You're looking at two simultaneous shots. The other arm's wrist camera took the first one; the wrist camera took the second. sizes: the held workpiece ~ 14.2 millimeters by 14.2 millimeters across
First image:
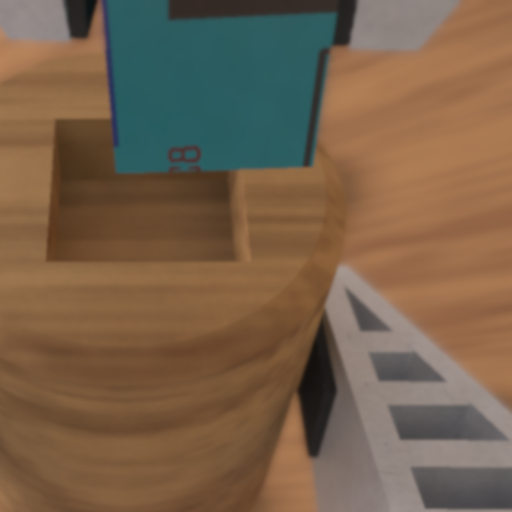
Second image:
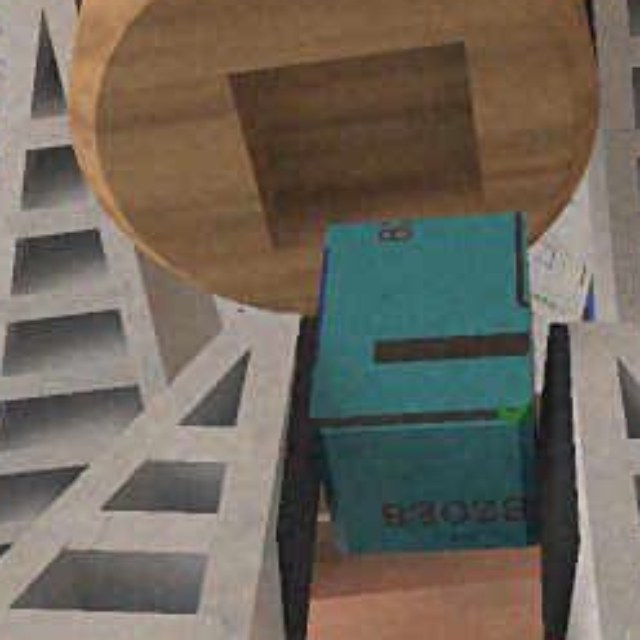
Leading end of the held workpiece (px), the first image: [210, 115]
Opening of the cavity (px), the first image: [146, 186]
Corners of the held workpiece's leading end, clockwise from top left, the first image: [133, 69], [283, 63], [297, 168], [129, 173]
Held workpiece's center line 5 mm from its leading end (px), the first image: [211, 61]
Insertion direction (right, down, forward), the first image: [0.02, 0.54, 0.84]
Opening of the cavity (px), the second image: [363, 152]
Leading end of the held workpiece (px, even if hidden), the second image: [434, 285]
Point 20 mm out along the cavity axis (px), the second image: [368, 334]
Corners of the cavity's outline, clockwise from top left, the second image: [227, 74], [464, 41], [486, 223], [274, 250]
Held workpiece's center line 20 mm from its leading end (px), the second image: [428, 485]
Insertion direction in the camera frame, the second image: [-0.03, -0.76, 0.64]
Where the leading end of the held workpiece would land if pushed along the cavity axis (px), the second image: [427, 182]
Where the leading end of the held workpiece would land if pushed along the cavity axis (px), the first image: [198, 217]

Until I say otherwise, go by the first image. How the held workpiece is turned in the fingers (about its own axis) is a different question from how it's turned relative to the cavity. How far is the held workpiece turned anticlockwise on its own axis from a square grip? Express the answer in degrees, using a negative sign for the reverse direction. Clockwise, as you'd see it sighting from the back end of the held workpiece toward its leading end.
7

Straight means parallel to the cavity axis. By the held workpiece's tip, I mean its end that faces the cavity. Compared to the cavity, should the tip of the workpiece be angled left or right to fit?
Left.

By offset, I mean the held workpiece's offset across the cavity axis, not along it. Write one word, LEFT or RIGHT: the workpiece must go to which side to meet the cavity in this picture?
LEFT

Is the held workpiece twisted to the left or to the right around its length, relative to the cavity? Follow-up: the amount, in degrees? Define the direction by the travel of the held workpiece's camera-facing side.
Left, 1°

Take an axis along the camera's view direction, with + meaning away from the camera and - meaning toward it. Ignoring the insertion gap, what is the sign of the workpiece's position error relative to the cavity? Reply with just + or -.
-

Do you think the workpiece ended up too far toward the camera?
Yes

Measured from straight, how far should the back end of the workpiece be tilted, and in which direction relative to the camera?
2°, toward the camera

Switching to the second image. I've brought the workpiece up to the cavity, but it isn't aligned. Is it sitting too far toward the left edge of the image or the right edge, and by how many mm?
The right edge, 5.0 mm

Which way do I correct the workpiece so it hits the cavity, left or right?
left
